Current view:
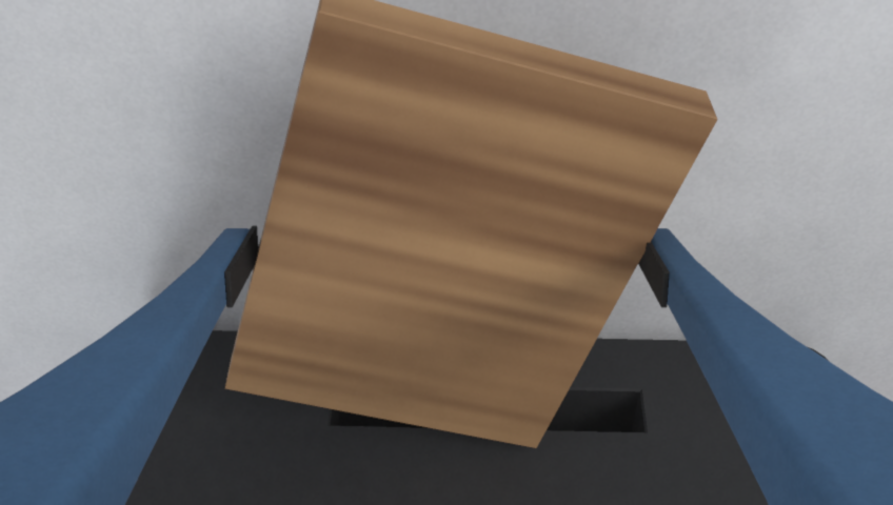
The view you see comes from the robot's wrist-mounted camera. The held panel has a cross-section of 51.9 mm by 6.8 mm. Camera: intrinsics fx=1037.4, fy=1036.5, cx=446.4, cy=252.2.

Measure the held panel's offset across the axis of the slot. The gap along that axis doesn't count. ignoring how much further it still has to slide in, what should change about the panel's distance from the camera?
make it farther

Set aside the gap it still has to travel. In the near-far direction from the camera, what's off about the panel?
It's too near the camera.

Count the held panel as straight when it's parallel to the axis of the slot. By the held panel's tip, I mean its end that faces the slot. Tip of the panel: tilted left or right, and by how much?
Left by 17.1°

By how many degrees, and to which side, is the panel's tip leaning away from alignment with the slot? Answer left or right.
17.1 degrees, left

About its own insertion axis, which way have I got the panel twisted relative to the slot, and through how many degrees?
Counterclockwise, through 1.6 degrees.

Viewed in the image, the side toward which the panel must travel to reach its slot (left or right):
Right

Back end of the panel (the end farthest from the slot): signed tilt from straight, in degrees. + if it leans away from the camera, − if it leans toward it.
5.8°

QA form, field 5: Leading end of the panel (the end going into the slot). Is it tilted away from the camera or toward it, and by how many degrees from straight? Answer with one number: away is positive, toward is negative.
-5.8°

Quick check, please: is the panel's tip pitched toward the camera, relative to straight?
Yes
